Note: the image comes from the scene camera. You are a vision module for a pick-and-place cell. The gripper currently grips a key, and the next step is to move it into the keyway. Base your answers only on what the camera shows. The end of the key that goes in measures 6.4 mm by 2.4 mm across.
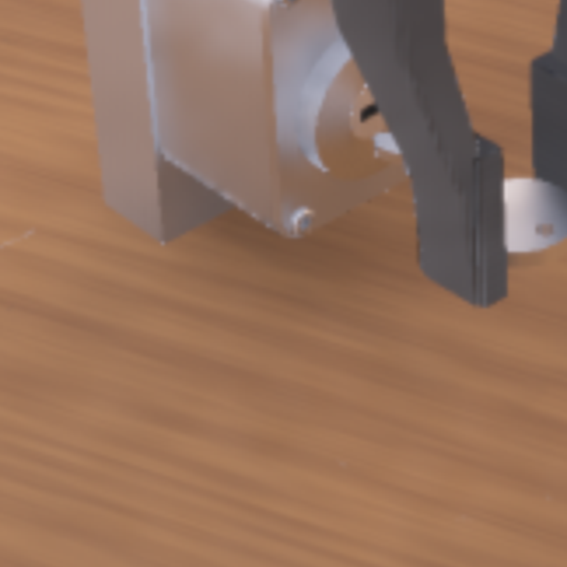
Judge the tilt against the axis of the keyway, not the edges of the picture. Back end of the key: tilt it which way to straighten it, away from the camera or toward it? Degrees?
Away from the camera, 3°

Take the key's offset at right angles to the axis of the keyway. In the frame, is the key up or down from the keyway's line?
It's down from the line in the frame.

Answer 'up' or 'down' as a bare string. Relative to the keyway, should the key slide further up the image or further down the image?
up

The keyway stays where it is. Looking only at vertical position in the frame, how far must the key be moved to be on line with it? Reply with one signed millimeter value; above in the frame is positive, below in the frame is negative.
+5 mm

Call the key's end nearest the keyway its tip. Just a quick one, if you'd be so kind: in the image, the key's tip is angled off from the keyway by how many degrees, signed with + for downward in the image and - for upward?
+2°

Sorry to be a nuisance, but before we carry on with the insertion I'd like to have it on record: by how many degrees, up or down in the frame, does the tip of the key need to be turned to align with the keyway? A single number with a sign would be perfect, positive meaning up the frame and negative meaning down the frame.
+2°

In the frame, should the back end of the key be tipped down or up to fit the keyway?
down
